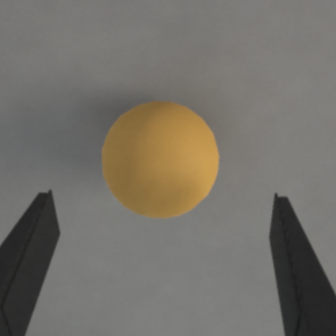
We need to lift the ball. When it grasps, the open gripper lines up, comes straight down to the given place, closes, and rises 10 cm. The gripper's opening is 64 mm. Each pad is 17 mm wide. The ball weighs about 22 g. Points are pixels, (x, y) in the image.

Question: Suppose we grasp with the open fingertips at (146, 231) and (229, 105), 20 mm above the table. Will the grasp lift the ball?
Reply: Yes.
